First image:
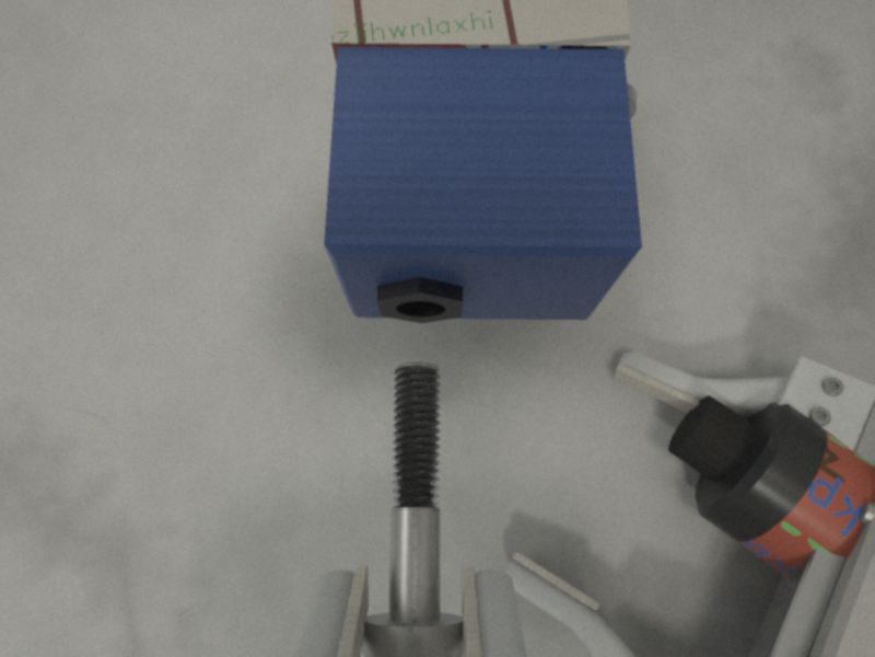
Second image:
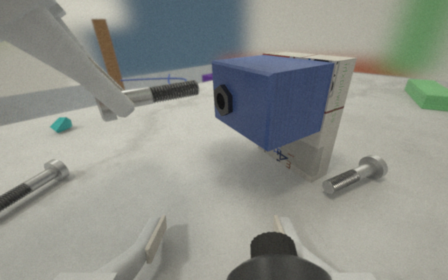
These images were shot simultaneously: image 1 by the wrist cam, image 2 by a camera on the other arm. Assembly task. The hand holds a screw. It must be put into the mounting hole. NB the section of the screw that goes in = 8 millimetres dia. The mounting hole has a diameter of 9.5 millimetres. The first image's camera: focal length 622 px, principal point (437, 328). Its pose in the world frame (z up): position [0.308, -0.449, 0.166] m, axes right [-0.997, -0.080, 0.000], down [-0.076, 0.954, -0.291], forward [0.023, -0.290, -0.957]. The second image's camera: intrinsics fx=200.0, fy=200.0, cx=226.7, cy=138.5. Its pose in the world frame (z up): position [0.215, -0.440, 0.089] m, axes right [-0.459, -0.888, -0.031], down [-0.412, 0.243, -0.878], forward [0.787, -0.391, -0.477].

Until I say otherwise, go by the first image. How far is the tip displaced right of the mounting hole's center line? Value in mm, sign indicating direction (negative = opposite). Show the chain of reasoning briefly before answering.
Tip at (417, 367), mounting hole at (420, 309)
Gap along the axis ≈ 13.7 mm
Pushed straight in, it lands at (419, 291)
Its miss has a component of 2.0 px left
Scale that way ≈ 5.49 px/mm
Offset = 2.0 / 5.49 = 0.4 mm
Answer: -0.4
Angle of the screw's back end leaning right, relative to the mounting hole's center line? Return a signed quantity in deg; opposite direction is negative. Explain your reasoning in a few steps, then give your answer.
Tip at (417, 367)
30 mm back along its center line: (415, 557)
If it were straight, that would be at (413, 557)
The difference has a component of 1.4 px right
At about 6.49 px/mm, that's 1.4 / 6.49 = 0.2 mm
Its back end leans asin(0.2 / 30) = 0° that way
Answer: 0
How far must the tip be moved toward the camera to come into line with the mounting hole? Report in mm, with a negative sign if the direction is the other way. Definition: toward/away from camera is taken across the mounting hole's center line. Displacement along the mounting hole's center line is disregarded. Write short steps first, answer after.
The first image: tip at (417, 367), mounting hole at (420, 309)
The second image: tip at (196, 87), mounting hole at (220, 101)
Let g be the gap along the axis, d the offset away from the first image's camera, and s the offset to the right in the first image
s ≈ -0.4 mm
In the first image it looks 9.8 mm out along the axis: 0.95 g + 0.32 d = 9.8
In the second image it looks -9.3 mm across the axis (down is positive): 0.93 d + 0.37 s = -9.3
Solving: g = 13.6 mm, d = -9.8 mm
Answer: -9.8
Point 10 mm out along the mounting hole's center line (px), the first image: (419, 360)
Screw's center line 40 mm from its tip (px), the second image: (108, 102)
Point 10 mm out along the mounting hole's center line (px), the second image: (204, 104)
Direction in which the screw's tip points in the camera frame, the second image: [0.85, -0.27, 0.45]
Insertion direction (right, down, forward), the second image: [0.85, -0.27, 0.44]
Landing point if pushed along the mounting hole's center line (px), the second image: (219, 83)
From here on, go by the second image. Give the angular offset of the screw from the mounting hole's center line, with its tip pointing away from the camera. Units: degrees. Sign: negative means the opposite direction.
0
